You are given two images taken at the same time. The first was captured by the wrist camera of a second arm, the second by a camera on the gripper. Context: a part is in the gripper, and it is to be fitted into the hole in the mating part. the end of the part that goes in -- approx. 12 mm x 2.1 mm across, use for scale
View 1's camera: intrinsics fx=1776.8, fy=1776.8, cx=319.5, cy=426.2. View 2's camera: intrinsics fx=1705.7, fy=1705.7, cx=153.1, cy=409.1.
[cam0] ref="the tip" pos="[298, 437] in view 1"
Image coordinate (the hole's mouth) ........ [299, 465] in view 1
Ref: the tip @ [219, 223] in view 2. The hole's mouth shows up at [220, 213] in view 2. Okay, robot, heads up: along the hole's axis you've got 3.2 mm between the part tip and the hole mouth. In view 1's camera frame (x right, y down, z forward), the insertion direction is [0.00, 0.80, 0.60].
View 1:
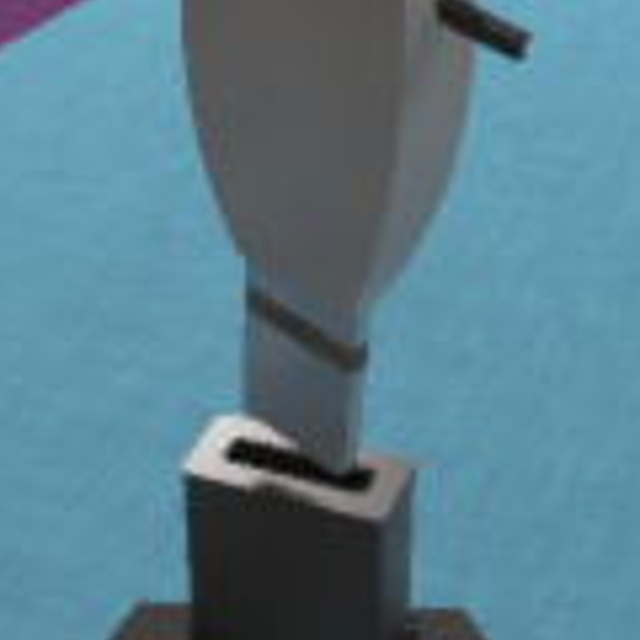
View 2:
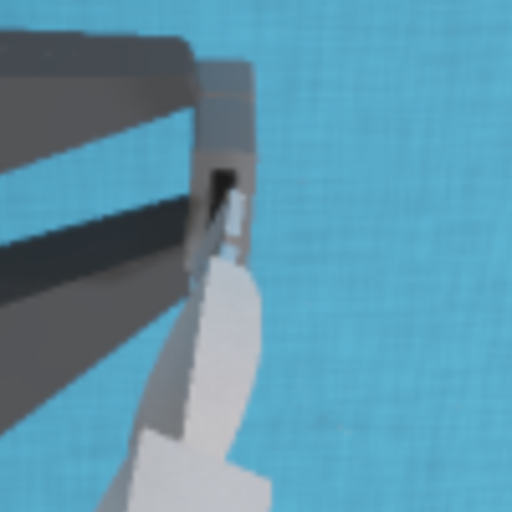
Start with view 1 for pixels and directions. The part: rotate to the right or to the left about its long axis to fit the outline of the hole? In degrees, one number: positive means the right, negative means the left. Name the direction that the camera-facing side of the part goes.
22

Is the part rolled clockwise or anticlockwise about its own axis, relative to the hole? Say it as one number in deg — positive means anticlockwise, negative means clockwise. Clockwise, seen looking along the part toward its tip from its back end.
-22
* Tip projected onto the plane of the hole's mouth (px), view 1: [298, 466]
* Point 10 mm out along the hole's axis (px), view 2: [220, 247]
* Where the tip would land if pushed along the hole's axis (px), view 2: [219, 213]

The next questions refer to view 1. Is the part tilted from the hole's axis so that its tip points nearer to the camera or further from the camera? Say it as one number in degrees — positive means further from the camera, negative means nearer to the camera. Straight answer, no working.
6

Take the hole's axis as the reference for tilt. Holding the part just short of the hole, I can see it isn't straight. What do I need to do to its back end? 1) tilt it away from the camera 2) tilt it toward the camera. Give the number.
1
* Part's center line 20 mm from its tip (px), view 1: [310, 251]

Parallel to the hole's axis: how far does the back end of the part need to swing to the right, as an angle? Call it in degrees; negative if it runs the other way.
-3
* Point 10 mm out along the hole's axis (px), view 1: [298, 371]
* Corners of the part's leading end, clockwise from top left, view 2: [230, 188], [244, 194], [208, 258], [195, 252]

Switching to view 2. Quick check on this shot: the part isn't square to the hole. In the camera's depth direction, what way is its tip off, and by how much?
Toward the camera, 5°

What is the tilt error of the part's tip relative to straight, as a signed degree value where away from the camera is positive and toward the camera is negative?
-5°
